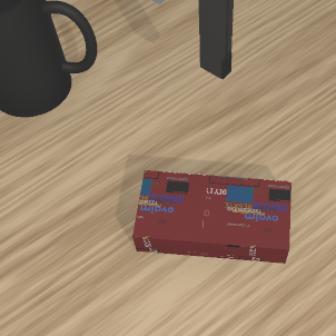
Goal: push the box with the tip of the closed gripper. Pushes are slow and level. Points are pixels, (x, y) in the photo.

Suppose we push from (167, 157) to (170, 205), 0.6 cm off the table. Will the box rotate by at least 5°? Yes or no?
Yes
